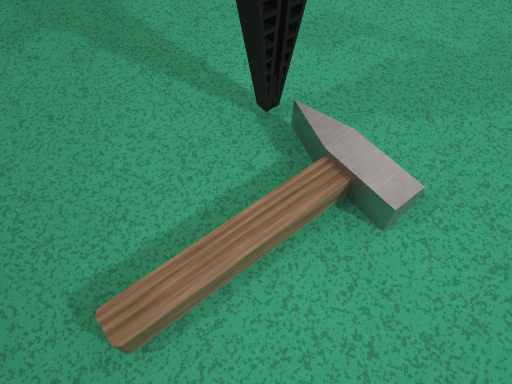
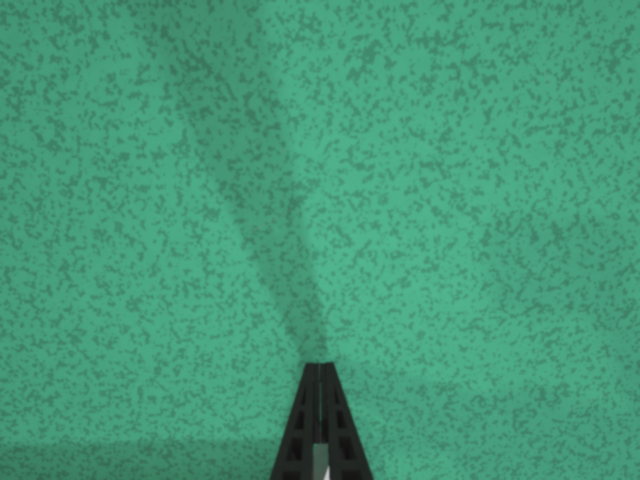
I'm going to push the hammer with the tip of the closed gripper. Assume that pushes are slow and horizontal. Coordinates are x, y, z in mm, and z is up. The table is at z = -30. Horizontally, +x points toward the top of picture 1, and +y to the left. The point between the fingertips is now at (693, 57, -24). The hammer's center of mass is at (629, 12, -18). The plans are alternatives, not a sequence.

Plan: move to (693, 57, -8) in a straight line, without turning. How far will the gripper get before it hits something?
All the way

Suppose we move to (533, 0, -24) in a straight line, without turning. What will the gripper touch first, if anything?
The hammer

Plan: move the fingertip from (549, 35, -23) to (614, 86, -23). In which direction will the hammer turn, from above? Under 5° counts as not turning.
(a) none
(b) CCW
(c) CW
c

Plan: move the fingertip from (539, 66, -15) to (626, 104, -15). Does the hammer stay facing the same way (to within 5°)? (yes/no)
no

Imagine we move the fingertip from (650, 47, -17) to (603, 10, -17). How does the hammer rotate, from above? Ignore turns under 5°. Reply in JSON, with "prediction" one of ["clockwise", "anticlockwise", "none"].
{"prediction": "anticlockwise"}

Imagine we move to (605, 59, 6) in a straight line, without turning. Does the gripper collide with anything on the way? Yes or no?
No
